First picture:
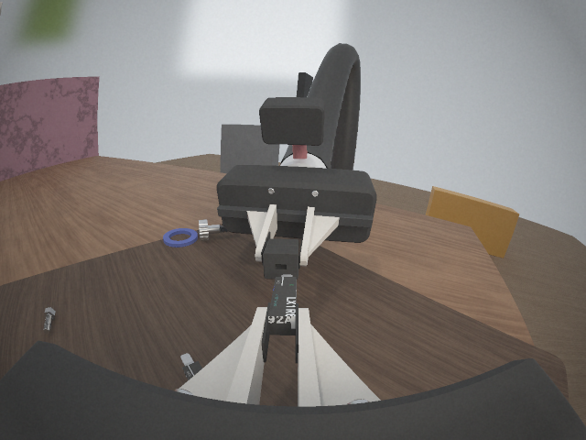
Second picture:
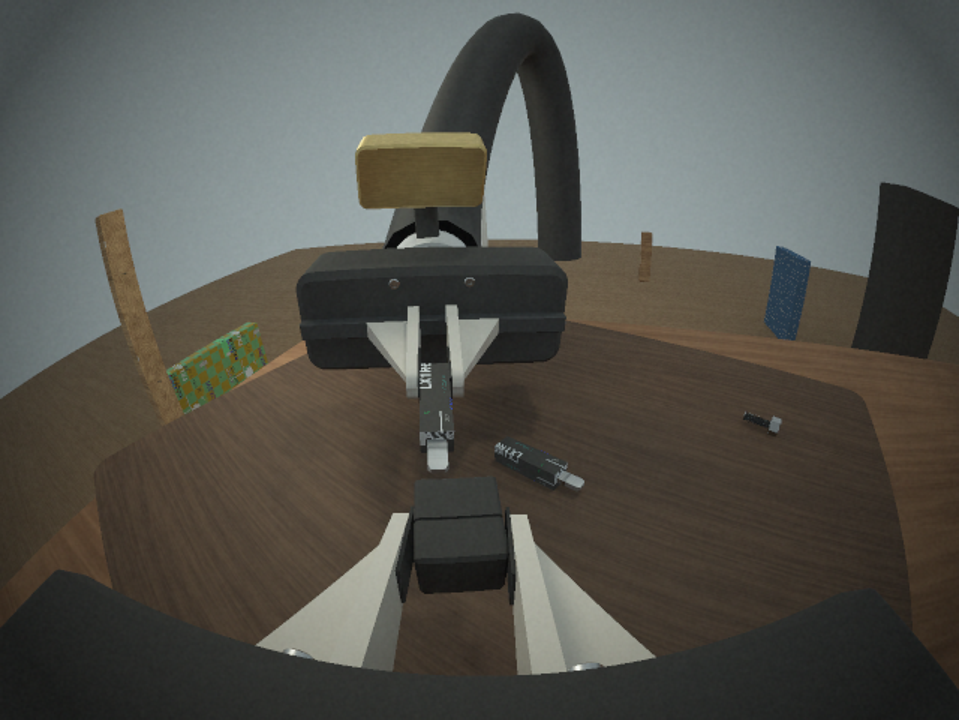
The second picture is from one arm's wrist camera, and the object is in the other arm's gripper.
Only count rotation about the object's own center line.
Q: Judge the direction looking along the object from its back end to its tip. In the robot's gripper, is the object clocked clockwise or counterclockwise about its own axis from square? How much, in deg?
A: Counterclockwise, 1.2 degrees
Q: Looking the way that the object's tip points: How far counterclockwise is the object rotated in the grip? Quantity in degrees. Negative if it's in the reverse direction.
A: +1.2
